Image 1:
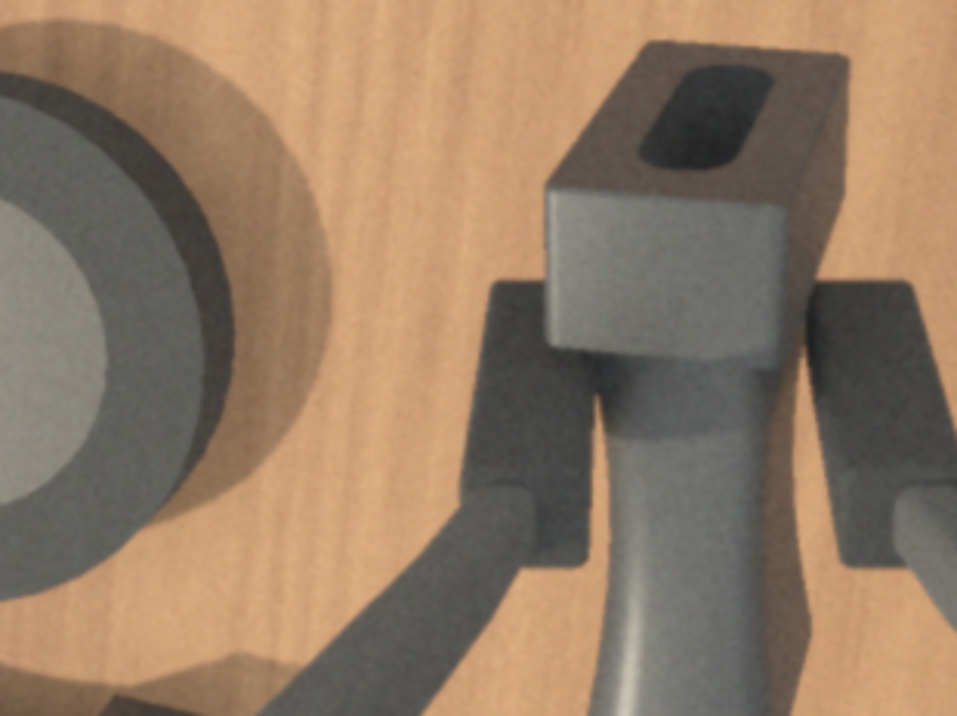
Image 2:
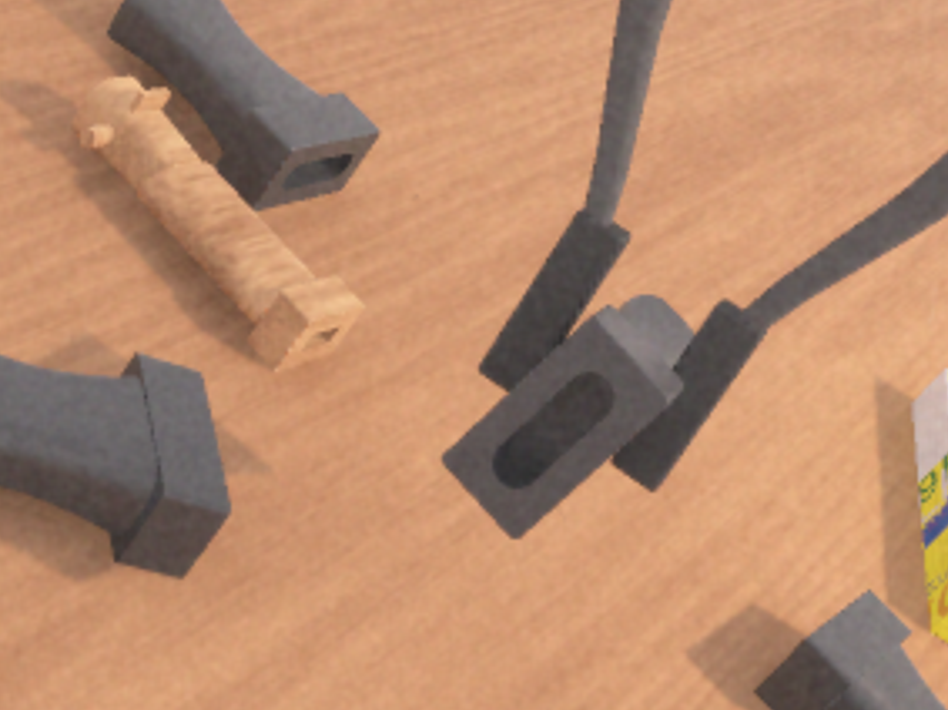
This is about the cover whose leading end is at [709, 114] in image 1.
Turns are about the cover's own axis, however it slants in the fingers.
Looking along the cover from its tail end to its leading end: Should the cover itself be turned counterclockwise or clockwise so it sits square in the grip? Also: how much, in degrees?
13° clockwise
